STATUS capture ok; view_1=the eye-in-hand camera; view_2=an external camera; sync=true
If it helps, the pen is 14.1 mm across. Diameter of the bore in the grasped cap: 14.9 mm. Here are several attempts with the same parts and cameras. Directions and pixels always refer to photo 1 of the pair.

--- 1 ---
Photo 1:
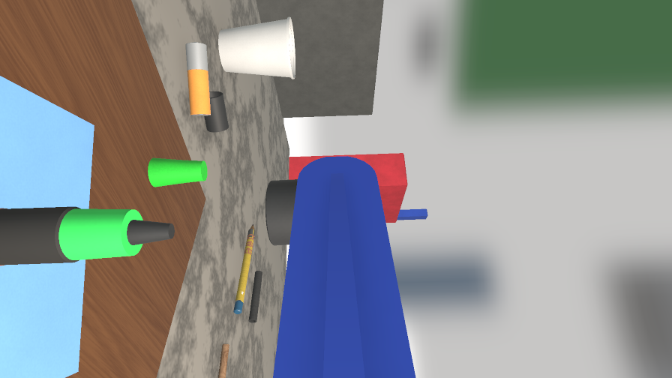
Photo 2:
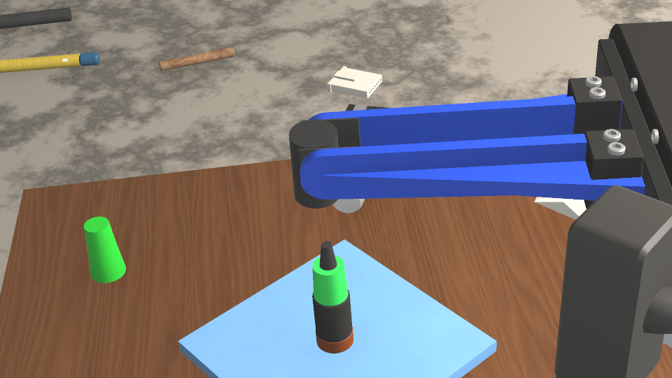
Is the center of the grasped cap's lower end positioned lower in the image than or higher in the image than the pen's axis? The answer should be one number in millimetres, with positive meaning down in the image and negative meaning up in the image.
-4

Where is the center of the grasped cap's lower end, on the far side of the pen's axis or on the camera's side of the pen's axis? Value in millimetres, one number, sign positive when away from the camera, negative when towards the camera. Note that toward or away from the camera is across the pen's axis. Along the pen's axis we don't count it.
-2

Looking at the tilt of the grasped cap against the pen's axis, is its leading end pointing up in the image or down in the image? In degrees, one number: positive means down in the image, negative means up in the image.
1

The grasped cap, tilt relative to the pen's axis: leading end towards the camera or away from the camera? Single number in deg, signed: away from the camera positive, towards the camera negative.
2

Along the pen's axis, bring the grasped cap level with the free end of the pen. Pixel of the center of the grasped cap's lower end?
(168, 216)

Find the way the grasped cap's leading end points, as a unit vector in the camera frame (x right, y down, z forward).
[-1.00, 0.05, 0.04]

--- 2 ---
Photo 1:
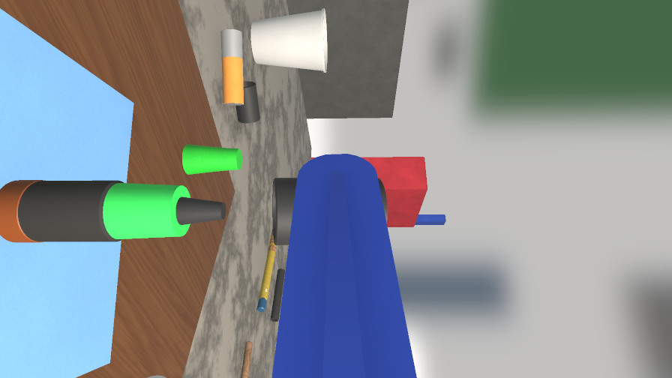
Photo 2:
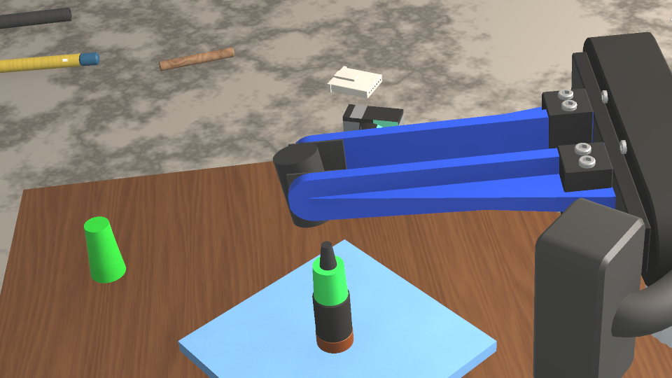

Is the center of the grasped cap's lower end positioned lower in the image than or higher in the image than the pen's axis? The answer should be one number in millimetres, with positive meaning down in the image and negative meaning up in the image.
0

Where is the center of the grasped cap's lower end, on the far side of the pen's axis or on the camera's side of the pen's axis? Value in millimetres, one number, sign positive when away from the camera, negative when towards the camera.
5

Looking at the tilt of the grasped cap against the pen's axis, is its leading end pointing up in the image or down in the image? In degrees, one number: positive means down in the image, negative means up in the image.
1

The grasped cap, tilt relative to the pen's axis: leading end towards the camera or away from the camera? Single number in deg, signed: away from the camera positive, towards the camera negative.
-14

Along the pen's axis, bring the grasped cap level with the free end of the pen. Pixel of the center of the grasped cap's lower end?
(229, 211)

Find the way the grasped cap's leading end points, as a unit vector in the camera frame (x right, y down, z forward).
[-0.98, 0.01, -0.21]
